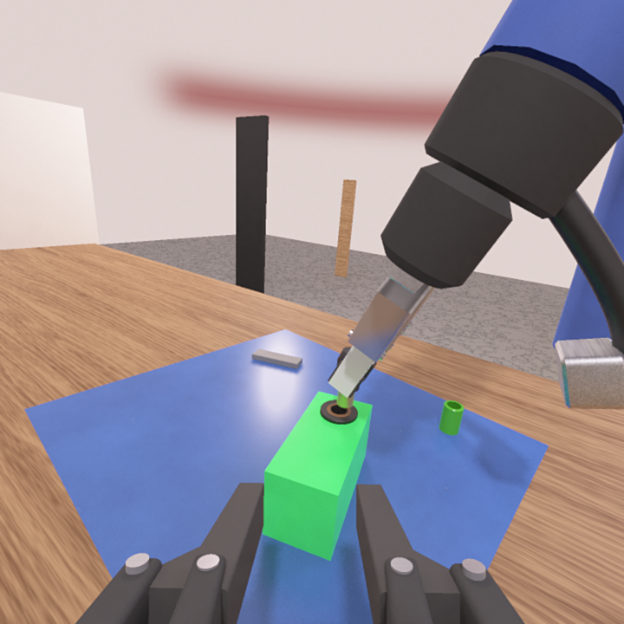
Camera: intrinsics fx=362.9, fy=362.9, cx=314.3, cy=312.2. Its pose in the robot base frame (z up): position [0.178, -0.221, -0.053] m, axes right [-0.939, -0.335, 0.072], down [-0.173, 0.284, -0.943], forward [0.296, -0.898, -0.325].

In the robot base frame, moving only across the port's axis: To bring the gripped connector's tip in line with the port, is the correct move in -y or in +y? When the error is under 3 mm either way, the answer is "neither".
neither
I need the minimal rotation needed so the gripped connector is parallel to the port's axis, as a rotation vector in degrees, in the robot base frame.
[0, 0, 0]
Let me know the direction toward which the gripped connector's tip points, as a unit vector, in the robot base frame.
[0.00, 0.00, -1.00]
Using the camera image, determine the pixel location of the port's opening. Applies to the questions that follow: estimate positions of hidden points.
[339, 409]
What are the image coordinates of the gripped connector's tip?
[344, 405]
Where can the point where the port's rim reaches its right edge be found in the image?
[347, 410]
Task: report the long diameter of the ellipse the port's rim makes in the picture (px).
17 px
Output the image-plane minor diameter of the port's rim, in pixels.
10 px
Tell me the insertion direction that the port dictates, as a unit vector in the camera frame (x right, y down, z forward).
[-0.07, 0.94, 0.32]
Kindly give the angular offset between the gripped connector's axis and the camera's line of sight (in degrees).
57°
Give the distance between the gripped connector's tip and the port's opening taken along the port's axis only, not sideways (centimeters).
0.47 cm
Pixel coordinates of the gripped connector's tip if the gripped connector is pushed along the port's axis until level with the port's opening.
[344, 411]
